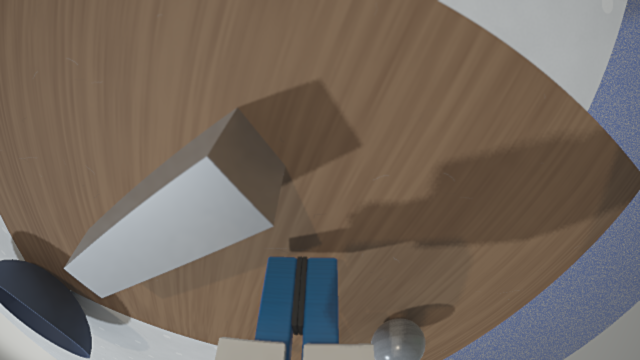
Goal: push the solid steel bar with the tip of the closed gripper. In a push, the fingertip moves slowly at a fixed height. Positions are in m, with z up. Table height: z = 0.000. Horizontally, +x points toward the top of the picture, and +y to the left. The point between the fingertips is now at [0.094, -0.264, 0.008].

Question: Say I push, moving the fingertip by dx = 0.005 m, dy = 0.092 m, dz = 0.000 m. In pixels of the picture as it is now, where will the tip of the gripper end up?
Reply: [121, 241]

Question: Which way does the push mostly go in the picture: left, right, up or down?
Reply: left

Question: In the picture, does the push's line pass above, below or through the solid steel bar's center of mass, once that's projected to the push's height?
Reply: Below it

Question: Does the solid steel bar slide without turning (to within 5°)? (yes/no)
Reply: no
